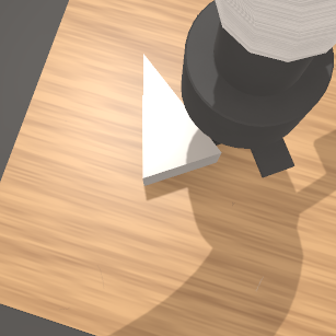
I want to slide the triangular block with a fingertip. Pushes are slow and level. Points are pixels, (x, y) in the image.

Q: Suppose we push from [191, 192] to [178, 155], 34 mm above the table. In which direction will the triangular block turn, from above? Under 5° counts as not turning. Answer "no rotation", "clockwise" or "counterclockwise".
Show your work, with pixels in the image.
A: In the image, it goes mostly up.
The center of mass is at [168, 132].
The push's line passes through the center of mass.
Pushing up, through the center of mass, slides it with almost no turn.
Answer: no rotation
